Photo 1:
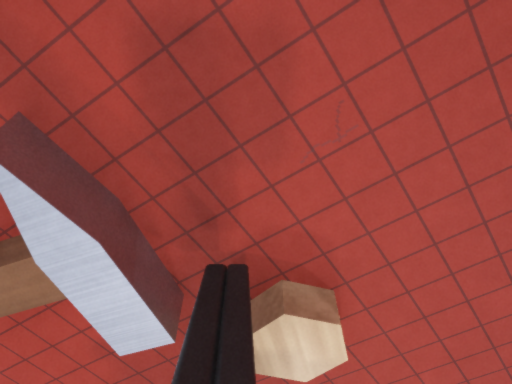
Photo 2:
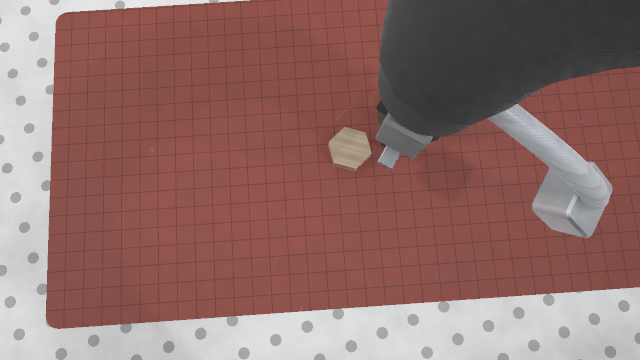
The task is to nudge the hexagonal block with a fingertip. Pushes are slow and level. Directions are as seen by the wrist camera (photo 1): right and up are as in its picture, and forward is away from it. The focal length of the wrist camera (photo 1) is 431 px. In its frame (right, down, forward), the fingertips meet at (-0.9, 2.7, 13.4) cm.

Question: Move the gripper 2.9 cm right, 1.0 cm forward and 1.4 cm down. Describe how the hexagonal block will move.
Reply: It slides, and turns clockwise by about 45° (seen from above).
